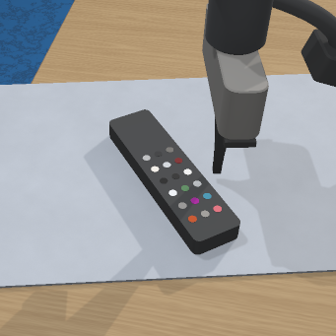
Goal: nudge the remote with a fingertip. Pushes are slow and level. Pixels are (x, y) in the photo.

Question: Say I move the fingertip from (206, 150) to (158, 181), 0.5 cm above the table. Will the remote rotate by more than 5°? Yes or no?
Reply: Yes
